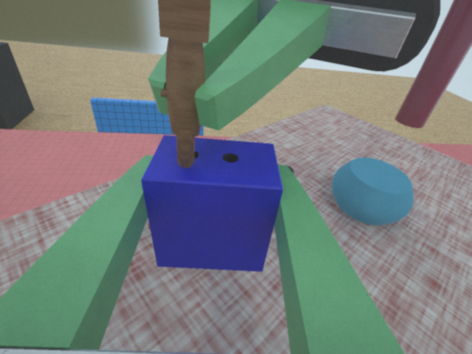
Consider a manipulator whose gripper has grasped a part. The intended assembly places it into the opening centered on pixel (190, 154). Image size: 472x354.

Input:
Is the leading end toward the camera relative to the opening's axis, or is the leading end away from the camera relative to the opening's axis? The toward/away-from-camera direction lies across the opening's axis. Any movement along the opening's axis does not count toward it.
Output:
Toward
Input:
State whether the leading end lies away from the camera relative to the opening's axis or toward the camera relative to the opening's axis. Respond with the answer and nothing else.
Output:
Toward
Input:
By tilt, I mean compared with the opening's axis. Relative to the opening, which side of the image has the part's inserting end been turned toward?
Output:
Left
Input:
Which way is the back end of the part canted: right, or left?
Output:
It's canted right.
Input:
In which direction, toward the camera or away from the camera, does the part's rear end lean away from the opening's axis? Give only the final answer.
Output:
Toward
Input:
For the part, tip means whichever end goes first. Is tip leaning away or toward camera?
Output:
away
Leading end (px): (185, 163)
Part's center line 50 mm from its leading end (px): (185, 24)
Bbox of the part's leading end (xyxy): [178, 159, 192, 168]
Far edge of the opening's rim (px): (190, 150)
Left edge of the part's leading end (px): (178, 163)
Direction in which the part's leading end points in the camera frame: [-0.14, 0.75, 0.65]
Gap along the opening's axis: 1.7 mm
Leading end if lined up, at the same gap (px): (190, 151)
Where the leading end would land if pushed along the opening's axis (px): (185, 167)
